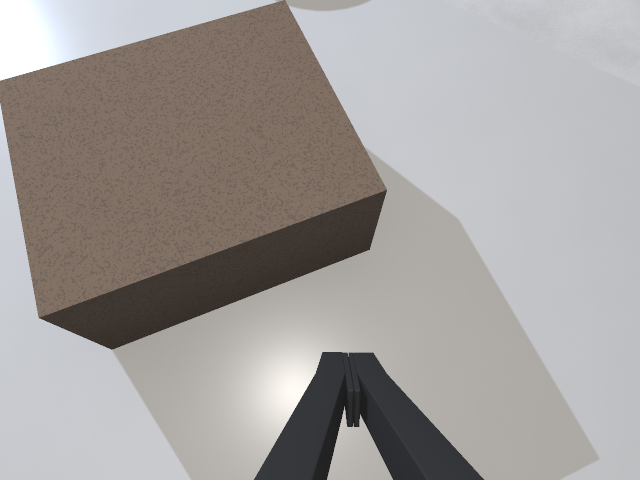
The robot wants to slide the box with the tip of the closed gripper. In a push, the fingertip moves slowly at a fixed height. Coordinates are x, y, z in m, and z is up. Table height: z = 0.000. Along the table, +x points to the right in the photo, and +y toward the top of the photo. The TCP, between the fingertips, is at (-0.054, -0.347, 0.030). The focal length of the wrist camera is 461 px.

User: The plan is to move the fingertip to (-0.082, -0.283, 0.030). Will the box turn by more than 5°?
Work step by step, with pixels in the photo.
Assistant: The push goes from (347, 367) to (269, 189).
In the photo, it goes mostly up.
The center of mass is at (199, 173). Projected to the push's height, it's at (196, 167).
The push's line passes right of the center of mass.
Pushing up, right of the center of mass, turns it counterclockwise.
Answer: Yes.
